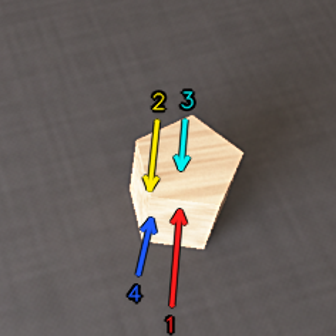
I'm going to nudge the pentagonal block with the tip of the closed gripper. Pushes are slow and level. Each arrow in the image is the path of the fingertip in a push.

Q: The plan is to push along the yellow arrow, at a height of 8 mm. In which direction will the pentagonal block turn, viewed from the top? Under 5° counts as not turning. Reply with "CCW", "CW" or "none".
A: CCW
